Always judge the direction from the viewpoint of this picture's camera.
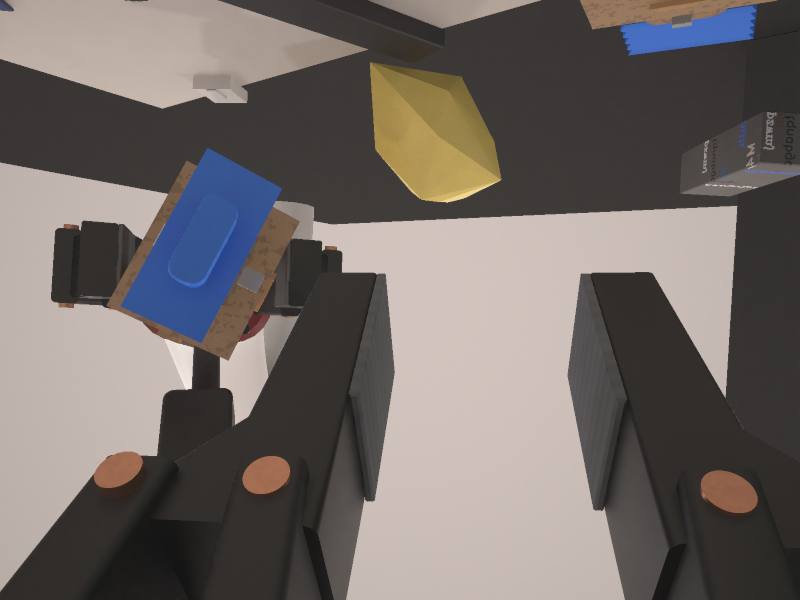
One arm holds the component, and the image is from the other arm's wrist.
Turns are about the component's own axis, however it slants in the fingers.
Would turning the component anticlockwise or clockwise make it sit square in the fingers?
Anticlockwise
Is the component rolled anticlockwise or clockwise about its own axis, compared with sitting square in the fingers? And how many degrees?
24° clockwise
